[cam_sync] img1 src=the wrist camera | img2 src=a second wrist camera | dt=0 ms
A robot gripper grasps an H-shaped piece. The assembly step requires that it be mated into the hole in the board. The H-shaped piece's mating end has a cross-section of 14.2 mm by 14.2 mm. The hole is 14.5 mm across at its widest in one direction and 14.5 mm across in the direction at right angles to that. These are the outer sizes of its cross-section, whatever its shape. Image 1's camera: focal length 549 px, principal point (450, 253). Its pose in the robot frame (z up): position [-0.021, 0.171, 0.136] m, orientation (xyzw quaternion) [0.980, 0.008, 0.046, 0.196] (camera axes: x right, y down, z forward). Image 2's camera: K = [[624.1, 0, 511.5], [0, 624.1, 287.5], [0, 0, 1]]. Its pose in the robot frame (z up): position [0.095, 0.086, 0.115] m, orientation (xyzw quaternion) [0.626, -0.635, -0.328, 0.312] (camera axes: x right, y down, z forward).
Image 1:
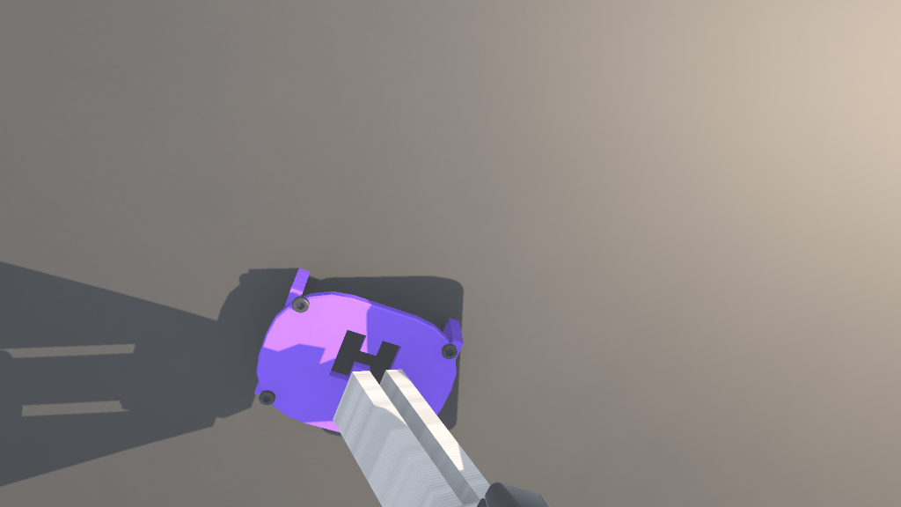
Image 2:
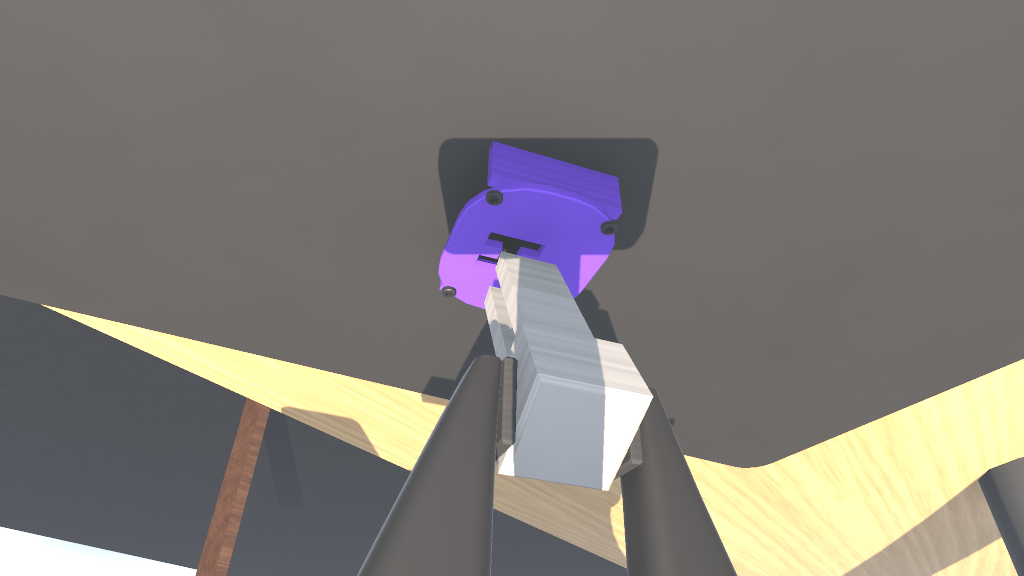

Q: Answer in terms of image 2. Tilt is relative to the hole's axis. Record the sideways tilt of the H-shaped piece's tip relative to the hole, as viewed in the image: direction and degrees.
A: Left, 9°
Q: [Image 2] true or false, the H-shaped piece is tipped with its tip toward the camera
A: false
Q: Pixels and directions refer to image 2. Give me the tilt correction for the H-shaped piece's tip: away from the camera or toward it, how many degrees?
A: Toward the camera, 29°
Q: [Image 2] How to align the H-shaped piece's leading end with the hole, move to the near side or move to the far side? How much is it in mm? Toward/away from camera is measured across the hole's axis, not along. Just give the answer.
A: Far side, 1.2 mm
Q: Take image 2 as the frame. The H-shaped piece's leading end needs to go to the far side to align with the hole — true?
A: Yes
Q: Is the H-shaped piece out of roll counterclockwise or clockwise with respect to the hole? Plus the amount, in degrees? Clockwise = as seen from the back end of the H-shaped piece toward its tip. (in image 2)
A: 0°
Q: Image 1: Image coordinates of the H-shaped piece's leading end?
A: (367, 393)
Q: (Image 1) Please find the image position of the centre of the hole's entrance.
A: (364, 361)
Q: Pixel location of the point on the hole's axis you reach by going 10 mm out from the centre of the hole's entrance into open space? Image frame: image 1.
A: (362, 384)
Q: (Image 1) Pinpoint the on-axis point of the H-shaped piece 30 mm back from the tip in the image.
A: (431, 489)
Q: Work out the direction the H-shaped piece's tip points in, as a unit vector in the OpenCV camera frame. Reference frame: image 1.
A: [-0.54, -0.48, 0.69]
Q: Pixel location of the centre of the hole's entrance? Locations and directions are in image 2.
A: (508, 256)
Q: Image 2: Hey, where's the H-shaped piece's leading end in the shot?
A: (519, 284)
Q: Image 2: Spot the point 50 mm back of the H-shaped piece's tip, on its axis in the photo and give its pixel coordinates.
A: (563, 403)
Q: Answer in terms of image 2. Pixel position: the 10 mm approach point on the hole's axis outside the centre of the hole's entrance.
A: (508, 287)
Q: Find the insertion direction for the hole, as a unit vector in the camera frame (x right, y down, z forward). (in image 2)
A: [0.01, -0.81, 0.59]
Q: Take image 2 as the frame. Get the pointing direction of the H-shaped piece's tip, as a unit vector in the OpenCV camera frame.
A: [-0.14, -0.42, 0.90]
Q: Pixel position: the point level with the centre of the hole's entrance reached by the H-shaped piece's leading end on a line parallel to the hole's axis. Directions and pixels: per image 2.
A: (520, 253)
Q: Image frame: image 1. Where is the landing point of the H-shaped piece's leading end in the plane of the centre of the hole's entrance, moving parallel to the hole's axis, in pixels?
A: (369, 370)
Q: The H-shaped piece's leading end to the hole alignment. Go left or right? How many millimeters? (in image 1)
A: Left, 1.5 mm
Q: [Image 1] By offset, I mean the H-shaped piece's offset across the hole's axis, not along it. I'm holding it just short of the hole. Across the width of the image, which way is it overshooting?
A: To the right.
